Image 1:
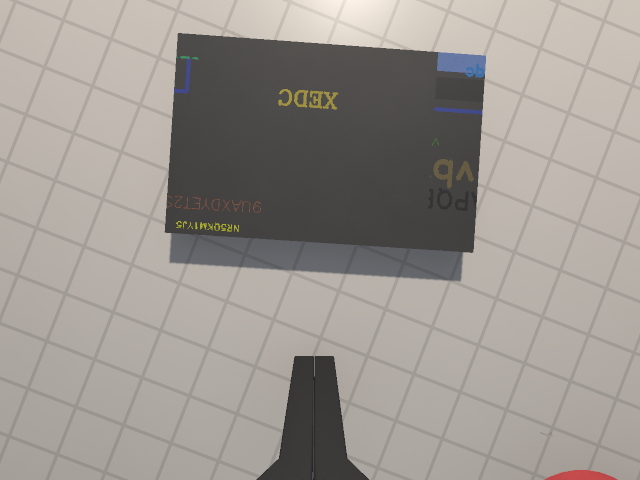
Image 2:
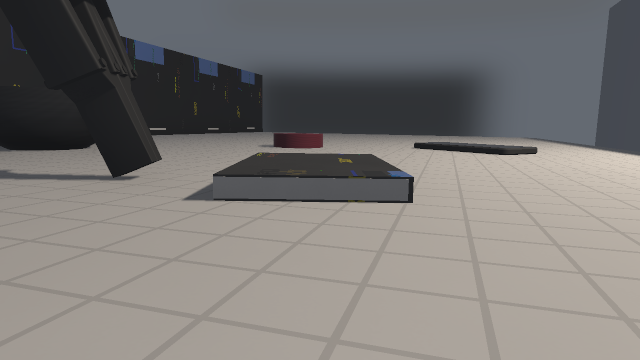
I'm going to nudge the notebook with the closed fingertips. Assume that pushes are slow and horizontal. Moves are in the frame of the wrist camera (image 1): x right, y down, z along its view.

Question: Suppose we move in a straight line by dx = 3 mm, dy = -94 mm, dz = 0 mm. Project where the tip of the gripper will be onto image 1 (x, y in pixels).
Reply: (321, 162)

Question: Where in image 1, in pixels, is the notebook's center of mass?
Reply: (326, 147)

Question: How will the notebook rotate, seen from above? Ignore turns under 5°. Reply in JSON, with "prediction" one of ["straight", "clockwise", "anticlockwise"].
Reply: {"prediction": "straight"}

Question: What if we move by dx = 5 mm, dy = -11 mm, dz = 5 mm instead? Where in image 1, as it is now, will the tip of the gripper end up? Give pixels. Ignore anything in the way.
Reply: (326, 347)

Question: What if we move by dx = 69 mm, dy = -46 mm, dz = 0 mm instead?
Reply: (473, 271)

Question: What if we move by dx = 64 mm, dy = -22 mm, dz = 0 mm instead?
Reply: (460, 326)

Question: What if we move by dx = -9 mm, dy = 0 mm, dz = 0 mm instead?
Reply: (294, 377)
